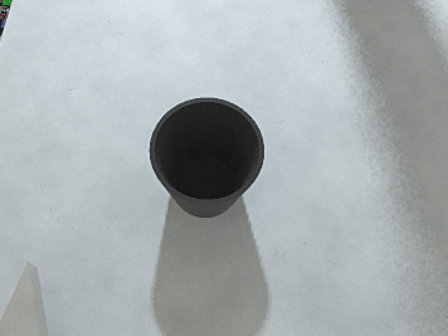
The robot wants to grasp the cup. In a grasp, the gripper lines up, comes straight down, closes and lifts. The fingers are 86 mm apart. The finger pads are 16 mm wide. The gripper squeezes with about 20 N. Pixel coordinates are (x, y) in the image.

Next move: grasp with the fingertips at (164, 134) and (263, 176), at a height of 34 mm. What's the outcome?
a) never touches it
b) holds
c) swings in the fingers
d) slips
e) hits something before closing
b
